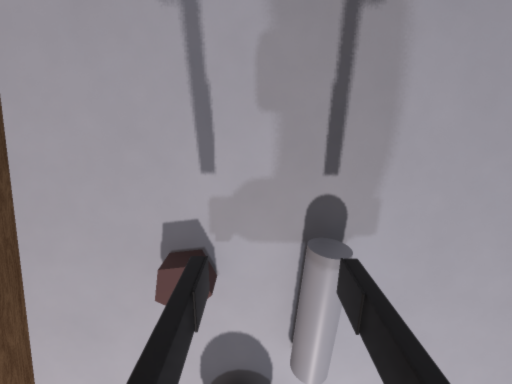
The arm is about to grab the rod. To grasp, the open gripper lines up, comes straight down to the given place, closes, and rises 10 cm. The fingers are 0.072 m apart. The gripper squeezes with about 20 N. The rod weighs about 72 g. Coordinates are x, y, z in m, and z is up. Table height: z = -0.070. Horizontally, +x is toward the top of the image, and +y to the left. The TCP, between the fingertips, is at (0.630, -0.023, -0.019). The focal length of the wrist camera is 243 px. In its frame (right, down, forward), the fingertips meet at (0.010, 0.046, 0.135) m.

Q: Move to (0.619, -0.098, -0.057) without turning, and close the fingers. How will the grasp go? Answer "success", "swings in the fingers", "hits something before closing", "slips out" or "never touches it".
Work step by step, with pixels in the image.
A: Open fingertips: (324, 255) and (425, 257)
Their height above the table: 0.013 m
Way in: a finger hits the rod at (329, 284).
Answer: hits something before closing

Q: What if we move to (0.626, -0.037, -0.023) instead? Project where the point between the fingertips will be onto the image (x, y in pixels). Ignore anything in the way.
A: (296, 277)

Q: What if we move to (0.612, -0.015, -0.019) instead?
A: (259, 301)
